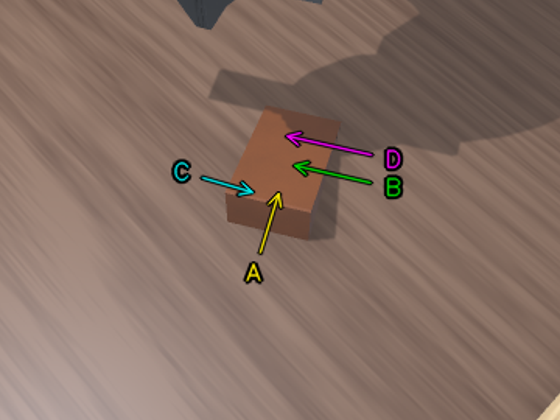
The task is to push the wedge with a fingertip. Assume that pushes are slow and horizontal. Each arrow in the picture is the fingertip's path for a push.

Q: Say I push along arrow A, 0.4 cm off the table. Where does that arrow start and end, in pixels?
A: From (260, 252) to (278, 193)

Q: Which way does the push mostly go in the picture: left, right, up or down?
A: up

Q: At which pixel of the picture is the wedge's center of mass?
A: (281, 177)

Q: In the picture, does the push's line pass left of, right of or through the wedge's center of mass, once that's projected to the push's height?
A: Through it

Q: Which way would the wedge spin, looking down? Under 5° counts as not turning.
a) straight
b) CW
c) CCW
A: a
